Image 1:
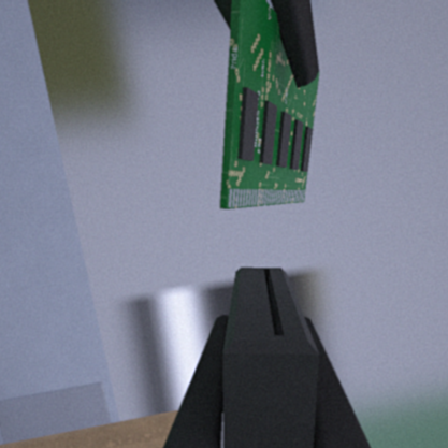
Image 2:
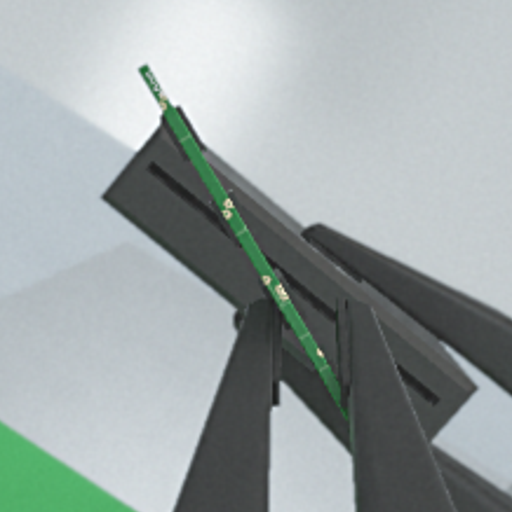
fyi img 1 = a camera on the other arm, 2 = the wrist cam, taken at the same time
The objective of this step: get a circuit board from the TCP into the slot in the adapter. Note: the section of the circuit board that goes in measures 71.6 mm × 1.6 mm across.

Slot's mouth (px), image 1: (270, 292)
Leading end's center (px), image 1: (273, 204)
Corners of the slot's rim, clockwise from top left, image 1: (263, 268), (269, 268), (284, 333), (274, 333)
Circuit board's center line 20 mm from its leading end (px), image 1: (280, 126)
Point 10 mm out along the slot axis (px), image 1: (272, 257)
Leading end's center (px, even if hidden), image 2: (274, 285)
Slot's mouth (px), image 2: (296, 286)
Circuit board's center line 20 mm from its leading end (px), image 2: (282, 299)
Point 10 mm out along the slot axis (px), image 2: (297, 295)
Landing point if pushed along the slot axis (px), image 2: (273, 266)
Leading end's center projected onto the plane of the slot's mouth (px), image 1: (270, 287)

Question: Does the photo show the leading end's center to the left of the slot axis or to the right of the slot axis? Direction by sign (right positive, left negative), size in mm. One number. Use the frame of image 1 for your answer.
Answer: 0

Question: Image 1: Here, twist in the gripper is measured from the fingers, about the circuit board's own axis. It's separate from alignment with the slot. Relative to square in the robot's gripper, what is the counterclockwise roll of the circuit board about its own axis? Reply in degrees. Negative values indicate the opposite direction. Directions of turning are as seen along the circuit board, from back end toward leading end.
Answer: +31.7

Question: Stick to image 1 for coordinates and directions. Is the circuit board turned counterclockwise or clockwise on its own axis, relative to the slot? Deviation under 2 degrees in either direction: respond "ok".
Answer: Clockwise

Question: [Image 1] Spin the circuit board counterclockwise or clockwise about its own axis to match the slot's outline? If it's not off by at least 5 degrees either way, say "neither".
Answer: Counterclockwise

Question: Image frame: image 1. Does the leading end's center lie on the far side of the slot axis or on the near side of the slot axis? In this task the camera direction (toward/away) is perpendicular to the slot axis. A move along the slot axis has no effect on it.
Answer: Far side

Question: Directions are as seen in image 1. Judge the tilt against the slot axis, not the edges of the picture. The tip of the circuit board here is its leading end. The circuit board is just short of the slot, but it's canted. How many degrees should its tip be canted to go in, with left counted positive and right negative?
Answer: -4.1°

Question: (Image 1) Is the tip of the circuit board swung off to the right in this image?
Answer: No.
